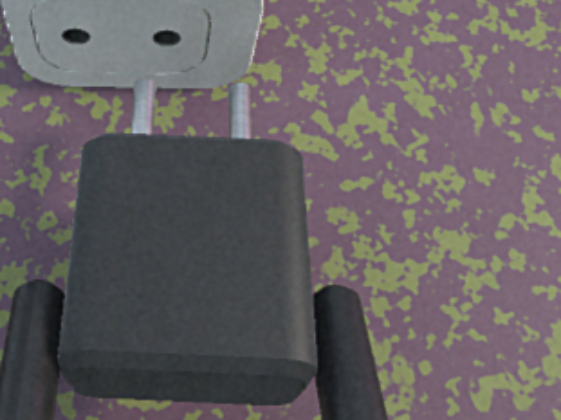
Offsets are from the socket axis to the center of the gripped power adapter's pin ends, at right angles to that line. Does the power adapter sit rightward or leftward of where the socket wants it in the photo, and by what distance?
Rightward, 14.7 mm
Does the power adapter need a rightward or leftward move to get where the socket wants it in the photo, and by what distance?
Leftward, 14.7 mm
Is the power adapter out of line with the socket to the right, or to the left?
right
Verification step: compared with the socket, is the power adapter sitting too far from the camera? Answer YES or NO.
NO
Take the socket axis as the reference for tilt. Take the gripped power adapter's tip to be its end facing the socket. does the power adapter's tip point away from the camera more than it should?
yes
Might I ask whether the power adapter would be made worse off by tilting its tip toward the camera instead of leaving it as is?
No
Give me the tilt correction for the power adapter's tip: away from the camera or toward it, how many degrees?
Toward the camera, 5.7°
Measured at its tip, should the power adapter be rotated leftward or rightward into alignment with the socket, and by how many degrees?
Leftward, 1.7°
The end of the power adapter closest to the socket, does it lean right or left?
It leans right.
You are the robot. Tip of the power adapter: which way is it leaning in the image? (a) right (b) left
a
